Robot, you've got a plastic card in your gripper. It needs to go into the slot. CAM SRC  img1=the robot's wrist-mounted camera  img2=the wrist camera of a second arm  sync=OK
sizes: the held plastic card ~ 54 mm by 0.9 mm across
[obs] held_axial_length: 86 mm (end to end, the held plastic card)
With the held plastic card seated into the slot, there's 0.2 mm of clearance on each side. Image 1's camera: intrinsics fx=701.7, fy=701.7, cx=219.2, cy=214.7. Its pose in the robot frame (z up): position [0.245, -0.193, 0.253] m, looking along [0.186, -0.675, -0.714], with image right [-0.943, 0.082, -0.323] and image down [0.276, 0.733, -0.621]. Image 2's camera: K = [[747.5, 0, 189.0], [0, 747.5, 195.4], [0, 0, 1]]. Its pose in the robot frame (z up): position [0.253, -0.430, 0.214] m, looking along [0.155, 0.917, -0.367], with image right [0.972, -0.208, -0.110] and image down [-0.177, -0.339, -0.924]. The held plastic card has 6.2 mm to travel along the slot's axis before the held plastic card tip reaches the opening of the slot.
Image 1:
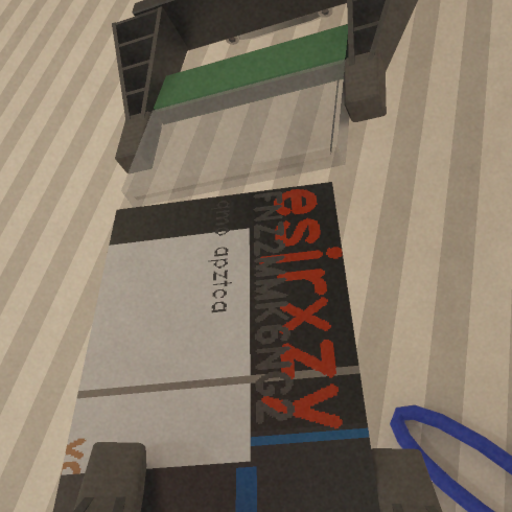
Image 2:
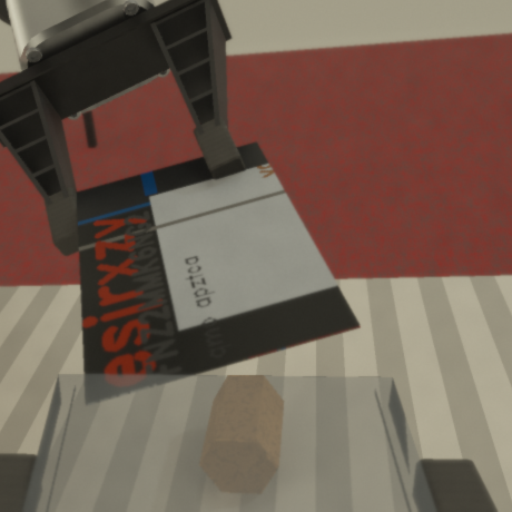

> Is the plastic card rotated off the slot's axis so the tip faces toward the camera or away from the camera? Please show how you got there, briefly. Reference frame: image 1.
If it were straight, the plastic card would be seen about 46° from end-on
It's seen about 40° from end-on
Its rear end leans 46 - 40 = 6° toward the camera, so its tip points away from the camera
Answer: Away
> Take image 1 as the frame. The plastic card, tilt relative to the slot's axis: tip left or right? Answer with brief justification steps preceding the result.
Tip at (222, 196)
50 mm back along its center line: (215, 363)
If it were straight, that would be at (178, 372)
The difference has a component of 33.5 px right
At about 5.11 px/mm, that's 33.5 / 5.11 = 6.6 mm
Its rear end leans asin(6.6 / 50) = 8° that way, so its tip points left
Answer: Left
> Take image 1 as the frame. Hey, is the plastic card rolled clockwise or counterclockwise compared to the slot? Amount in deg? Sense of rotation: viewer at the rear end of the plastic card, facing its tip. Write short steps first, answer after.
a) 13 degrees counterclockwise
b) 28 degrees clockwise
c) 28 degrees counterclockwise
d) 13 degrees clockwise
Across its tip, its midline runs from (122, 209) to (326, 183)
Matched to the slot, that would run from (131, 226) to (321, 164)
So it's rolled about 13° clockwise
Answer: d
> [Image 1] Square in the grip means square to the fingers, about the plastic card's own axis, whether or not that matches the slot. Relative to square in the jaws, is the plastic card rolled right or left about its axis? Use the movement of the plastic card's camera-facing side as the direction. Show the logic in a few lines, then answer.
Across its tip, its midline runs from (122, 209) to (326, 183)
Square in the fingers, that would run from (118, 195) to (326, 198)
So it's rolled about 11° left
Answer: Left
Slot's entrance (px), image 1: (226, 179)
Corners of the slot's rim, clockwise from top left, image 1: (137, 196), (324, 157), (326, 160), (139, 199)
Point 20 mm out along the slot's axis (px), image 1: (211, 238)
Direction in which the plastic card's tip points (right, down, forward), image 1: [0.03, -0.66, 0.75]
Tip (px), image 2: (223, 365)
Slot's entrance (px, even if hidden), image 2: (224, 388)
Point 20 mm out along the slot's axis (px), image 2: (222, 321)
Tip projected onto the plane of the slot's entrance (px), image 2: (224, 388)
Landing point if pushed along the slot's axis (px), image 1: (226, 179)
